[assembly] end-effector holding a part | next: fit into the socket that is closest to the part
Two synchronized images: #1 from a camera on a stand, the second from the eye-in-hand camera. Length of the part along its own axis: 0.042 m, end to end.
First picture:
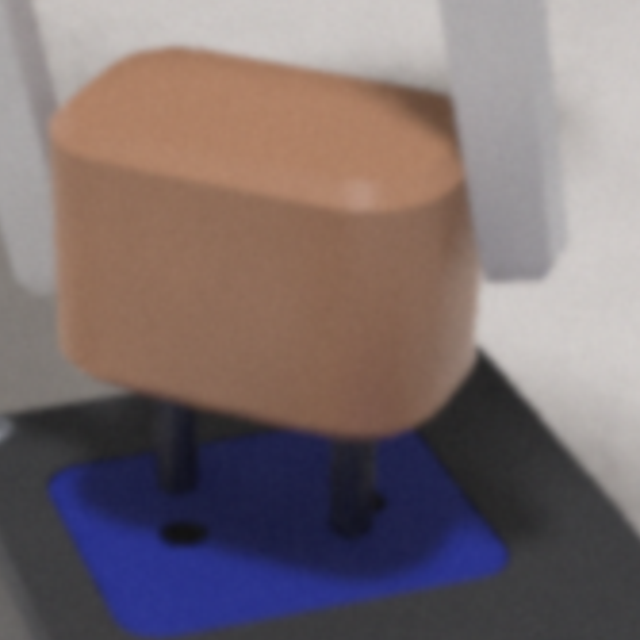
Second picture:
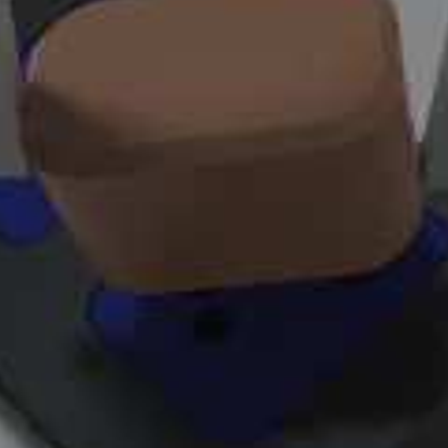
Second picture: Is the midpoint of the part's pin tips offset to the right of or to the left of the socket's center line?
Right
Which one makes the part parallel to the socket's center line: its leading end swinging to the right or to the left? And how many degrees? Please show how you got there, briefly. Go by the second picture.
Leading end at (278, 278)
30 mm back along its center line: (227, 130)
If it were straight, that would be at (225, 131)
The difference has a component of 1.6 px to the right
At about 9.5 px/mm, that's 1.6 / 9.5 = 0.2 mm
Its top leans asin(0.2 / 30) = 0° that way
Answer: 0°
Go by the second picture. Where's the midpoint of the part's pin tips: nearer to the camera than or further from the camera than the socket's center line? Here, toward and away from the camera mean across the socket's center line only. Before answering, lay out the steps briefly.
The second picture: leading end at (278, 278), socket at (267, 275)
The first picture: leading end at (263, 508), socket at (273, 518)
Let g be the gap along the axis, d the offset away from the second picture's camera, and s the offset to the right in the second picture
s ≈ 1.2 mm
In the second picture it looks -0.9 mm out along the axis: 0.55 g + 0.83 d - 0.01 s = -0.9
In the first picture it looks 0.9 mm out along the axis: 0.84 g - 0.54 d + 0.06 s = 0.9
Solving: g = 0.2 mm, d = -1.2 mm
Answer: Nearer
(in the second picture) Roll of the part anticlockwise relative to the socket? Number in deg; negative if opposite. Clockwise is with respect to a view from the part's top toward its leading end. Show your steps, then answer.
Across its leading end, its midline runs from (189, 286) to (370, 269)
Matched to the socket, that would run from (211, 339) to (342, 219)
So it's rolled about 44° clockwise
Answer: -44
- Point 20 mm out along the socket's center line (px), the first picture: (278, 338)
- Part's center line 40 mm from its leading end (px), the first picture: (268, 129)
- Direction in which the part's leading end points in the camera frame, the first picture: [0.01, 0.76, 0.65]
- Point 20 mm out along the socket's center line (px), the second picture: (232, 183)
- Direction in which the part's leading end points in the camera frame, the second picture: [0.22, 0.53, 0.82]
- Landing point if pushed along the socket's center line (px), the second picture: (279, 279)
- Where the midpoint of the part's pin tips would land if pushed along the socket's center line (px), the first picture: (263, 510)
